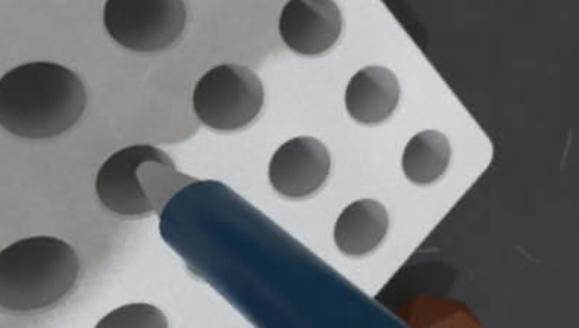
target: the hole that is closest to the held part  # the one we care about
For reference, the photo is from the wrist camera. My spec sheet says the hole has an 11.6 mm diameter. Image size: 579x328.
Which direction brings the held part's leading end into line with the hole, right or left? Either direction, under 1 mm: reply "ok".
ok
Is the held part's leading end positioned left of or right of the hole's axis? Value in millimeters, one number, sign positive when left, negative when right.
+0.8
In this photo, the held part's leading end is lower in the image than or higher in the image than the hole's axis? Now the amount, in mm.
4.5 mm higher
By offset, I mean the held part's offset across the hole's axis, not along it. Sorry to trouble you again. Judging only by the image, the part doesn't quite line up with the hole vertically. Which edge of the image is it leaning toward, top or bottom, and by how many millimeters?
Top, 4.5 mm
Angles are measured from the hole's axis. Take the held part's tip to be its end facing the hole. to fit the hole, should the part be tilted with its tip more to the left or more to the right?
right
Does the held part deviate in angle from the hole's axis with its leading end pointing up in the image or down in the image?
Up
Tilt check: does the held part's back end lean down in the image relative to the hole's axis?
Yes
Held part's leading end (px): (131, 157)
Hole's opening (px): (138, 180)
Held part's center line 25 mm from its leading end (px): (207, 222)
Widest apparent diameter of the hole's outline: 84 px
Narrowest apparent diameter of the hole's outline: 68 px
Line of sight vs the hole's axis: 21°
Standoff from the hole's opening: 1.1 mm
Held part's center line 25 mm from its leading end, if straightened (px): (180, 201)
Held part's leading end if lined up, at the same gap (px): (140, 182)
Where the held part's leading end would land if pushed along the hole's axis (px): (129, 155)
